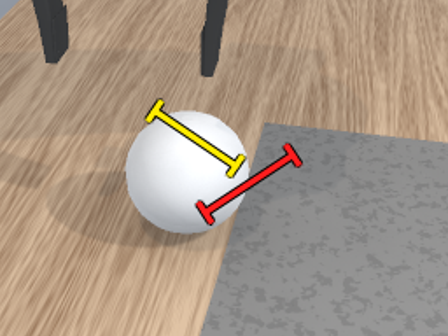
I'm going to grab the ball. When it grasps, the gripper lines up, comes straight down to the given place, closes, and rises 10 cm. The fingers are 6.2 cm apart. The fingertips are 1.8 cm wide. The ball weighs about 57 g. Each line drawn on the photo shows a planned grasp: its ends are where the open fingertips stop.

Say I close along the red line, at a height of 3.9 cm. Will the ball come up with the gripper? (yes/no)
no
